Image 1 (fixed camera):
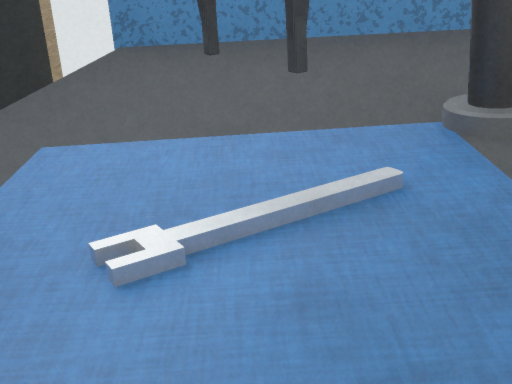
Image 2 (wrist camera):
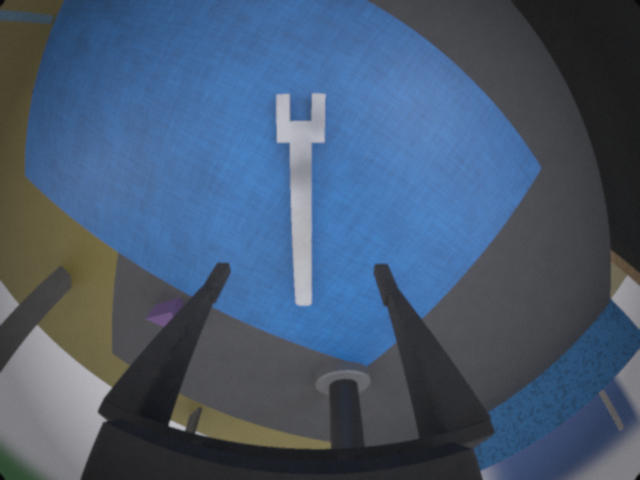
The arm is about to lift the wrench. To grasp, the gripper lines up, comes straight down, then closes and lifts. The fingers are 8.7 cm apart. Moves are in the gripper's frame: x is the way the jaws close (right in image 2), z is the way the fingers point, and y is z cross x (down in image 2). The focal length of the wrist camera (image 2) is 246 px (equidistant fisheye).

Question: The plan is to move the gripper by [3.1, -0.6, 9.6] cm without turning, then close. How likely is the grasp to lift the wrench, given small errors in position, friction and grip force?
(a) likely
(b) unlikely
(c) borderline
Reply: c

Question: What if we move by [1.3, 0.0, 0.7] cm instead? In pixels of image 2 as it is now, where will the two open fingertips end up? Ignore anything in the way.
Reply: [253, 261] and [390, 261]

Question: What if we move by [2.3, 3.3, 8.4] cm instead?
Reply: [285, 248] and [375, 248]

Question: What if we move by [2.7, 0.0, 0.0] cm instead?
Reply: [272, 268] and [414, 267]

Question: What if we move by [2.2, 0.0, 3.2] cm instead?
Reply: [273, 243] and [394, 244]
